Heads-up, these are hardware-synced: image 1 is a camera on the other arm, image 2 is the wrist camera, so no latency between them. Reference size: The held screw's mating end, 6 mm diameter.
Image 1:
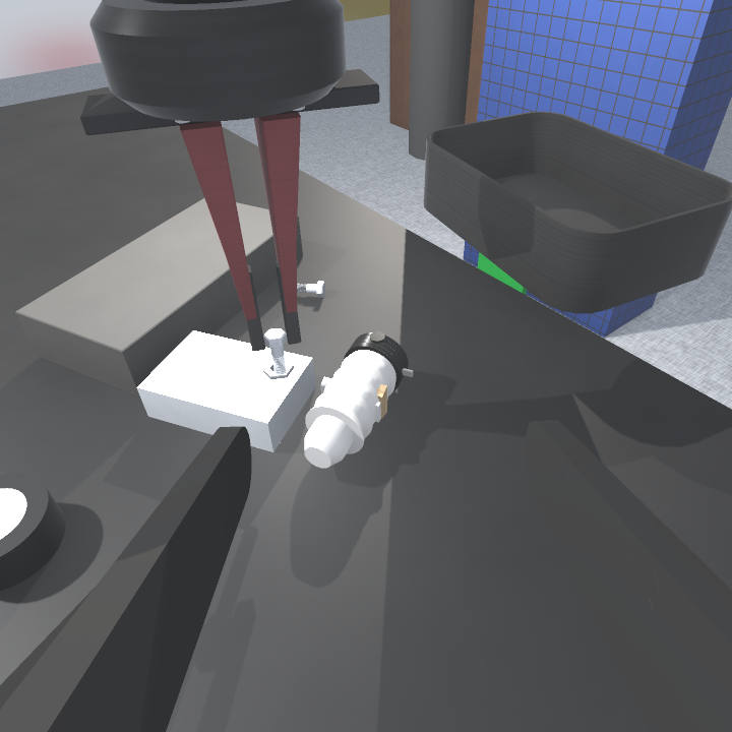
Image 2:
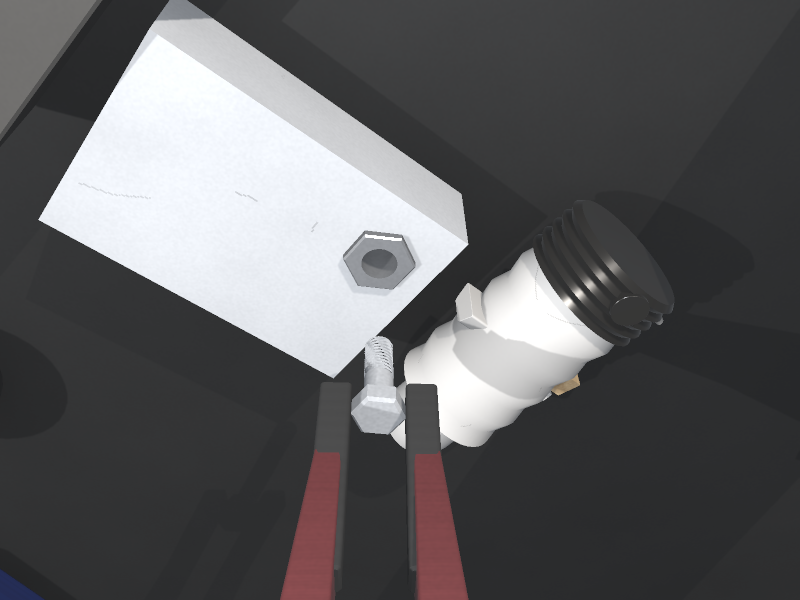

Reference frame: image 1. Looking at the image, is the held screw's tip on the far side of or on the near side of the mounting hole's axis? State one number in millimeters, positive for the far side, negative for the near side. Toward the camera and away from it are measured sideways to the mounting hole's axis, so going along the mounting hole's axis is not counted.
-15
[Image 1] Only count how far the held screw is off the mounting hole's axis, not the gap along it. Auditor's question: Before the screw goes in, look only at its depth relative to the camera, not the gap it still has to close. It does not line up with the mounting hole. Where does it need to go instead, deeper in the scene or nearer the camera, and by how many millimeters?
Deeper in the scene, 15 mm
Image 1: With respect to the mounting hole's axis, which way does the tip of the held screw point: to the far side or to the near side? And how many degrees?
3 degrees to the near side
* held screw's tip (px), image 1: x=280, y=371
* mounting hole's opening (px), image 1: x=278, y=367
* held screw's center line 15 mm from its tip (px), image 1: x=276, y=345
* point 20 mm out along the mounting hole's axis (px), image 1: x=272, y=335
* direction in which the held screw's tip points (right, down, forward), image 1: [0.03, 0.79, 0.61]
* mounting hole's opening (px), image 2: x=379, y=263
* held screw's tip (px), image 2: x=378, y=346
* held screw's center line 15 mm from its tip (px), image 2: x=378, y=394
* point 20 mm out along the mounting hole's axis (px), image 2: x=377, y=326
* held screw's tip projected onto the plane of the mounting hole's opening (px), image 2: x=379, y=317
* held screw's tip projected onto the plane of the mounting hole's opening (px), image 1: x=283, y=386
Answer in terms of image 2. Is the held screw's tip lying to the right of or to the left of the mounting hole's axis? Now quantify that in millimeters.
0 mm
